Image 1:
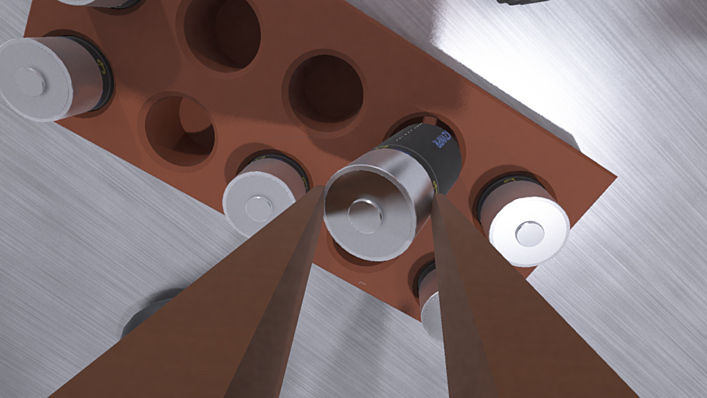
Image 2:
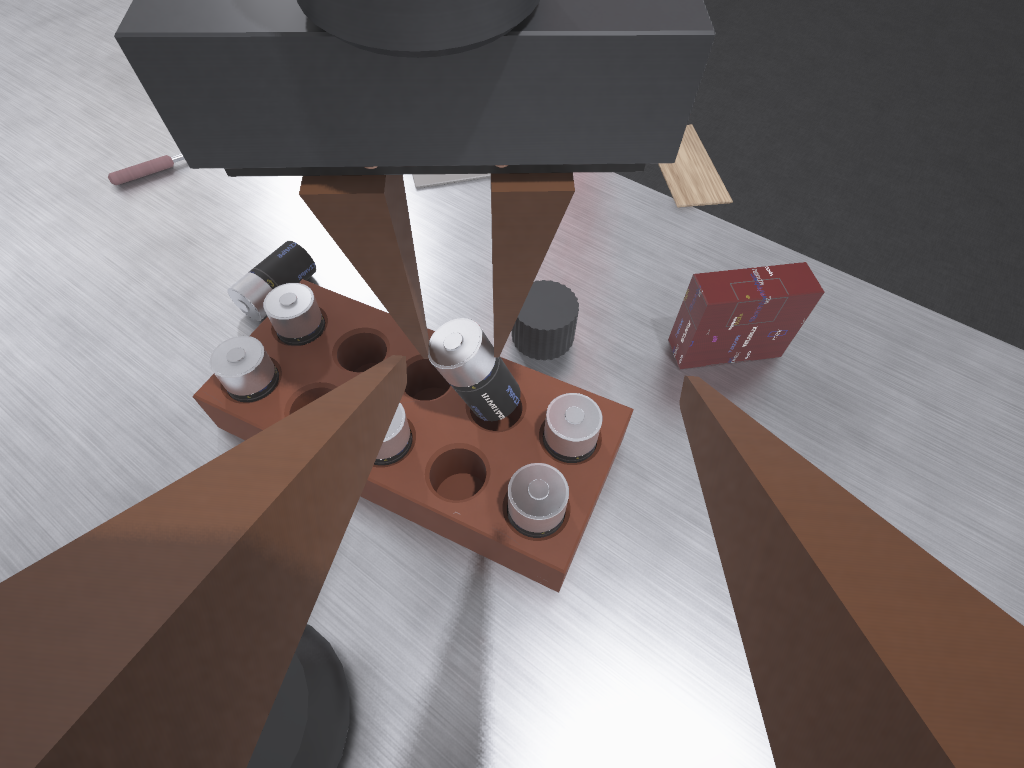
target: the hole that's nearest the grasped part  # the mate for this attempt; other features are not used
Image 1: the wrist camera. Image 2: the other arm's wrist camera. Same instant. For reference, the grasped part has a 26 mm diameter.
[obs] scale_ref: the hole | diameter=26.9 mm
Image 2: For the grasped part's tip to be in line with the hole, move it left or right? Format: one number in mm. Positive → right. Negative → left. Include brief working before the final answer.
Leading end at [496, 398], hole at [496, 405]
Gap along the axis ≈ 7.3 mm
Pushed straight in, it lands at [496, 405]
Its miss has a component of 0.2 px right
Scale that way ≈ 1.98 px/mm
Offset = 0.2 / 1.98 = 0.1 mm
Answer: -0.1
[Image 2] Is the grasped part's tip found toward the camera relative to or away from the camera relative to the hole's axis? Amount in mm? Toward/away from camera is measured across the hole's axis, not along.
0.0 mm
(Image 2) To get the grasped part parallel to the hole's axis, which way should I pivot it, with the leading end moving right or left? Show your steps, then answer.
Leading end at [496, 398]
50 mm back along its center line: [454, 342]
If it were straight, that would be at [494, 334]
The difference has a component of 40.8 px left
At about 2.36 px/mm, that's 40.8 / 2.36 = 17.3 mm
Its rear end leans asin(17.3 / 50) = 20° that way, so its leading end points right
Answer: Left
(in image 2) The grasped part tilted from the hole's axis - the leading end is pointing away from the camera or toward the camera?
Away
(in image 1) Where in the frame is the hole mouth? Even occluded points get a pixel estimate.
[422, 154]
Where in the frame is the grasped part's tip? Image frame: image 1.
[424, 160]
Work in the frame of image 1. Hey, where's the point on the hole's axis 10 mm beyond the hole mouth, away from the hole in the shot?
[424, 162]
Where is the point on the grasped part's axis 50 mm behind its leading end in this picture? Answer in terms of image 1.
[366, 215]
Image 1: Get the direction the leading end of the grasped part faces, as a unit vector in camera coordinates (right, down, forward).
[0.42, -0.35, 0.84]
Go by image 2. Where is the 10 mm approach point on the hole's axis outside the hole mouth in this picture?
[495, 395]
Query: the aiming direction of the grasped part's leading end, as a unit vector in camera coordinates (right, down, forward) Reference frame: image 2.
[0.33, 0.49, 0.80]
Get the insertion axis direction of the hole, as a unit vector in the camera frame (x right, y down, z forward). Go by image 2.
[-0.01, 0.56, 0.83]
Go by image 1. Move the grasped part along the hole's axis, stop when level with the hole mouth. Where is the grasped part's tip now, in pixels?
[422, 154]
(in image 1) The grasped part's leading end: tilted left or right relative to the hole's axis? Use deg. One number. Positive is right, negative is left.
20
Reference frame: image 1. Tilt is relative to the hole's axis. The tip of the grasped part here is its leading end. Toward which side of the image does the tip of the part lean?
Right
